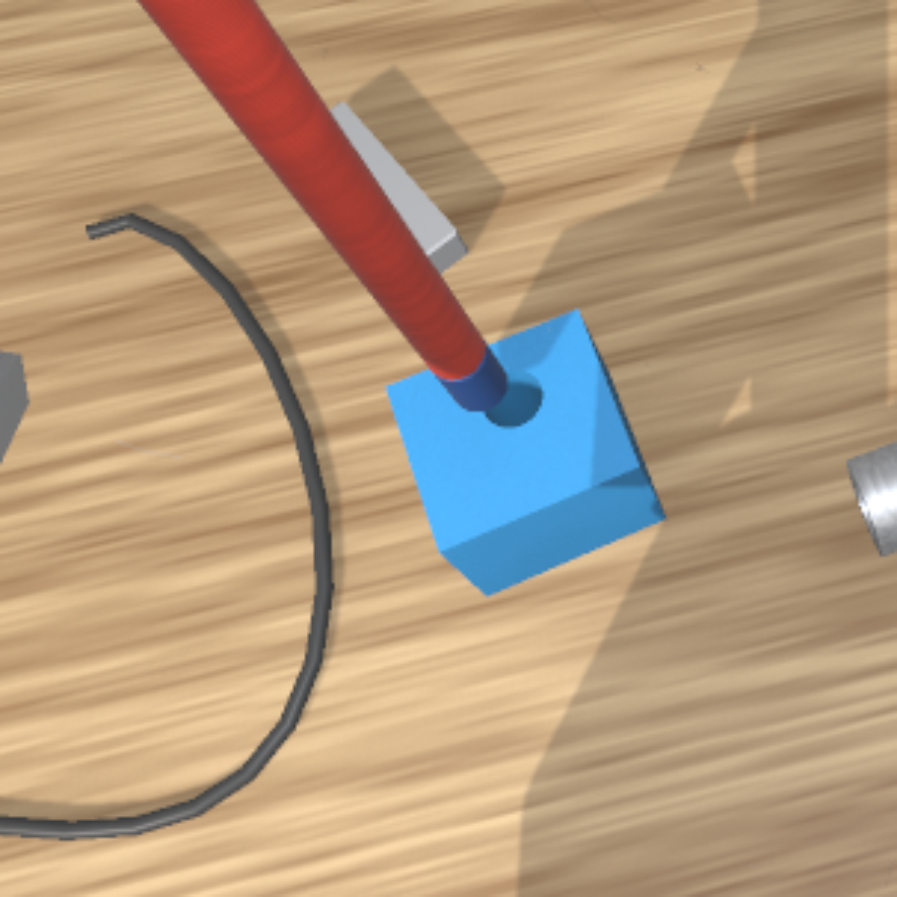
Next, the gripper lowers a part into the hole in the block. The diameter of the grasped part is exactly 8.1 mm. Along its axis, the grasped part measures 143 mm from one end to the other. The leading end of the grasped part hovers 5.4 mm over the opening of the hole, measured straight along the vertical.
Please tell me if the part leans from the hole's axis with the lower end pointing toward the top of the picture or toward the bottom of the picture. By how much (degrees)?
0°
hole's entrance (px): (512, 398)
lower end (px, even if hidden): (481, 387)
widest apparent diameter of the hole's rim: 63 px
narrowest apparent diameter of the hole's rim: 55 px
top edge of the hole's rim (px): (515, 370)
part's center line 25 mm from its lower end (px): (433, 322)
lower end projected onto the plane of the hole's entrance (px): (490, 400)
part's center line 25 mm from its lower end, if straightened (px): (435, 322)
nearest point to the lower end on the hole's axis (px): (503, 386)
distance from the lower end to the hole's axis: 3.2 mm
